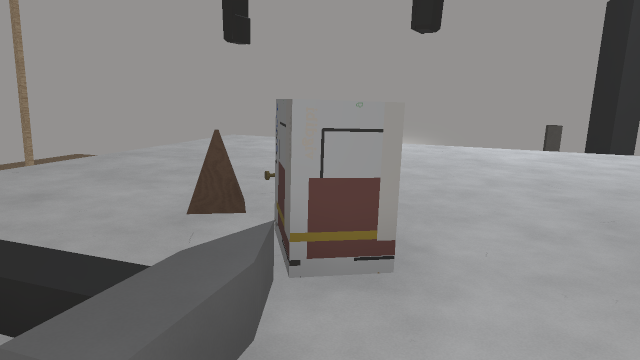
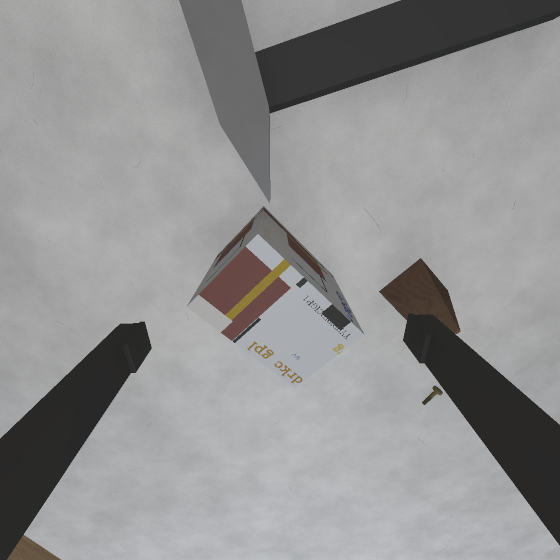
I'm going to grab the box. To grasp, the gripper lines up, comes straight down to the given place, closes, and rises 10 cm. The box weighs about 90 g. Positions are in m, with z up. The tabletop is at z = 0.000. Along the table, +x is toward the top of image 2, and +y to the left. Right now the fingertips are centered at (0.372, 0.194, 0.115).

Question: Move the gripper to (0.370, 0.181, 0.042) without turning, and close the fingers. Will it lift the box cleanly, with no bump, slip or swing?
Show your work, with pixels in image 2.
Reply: Open fingertips: (218, 269) and (373, 265)
Their height above the table: 0.042 m
Way in: a finger hits the box at (200, 311).
Answer: No.
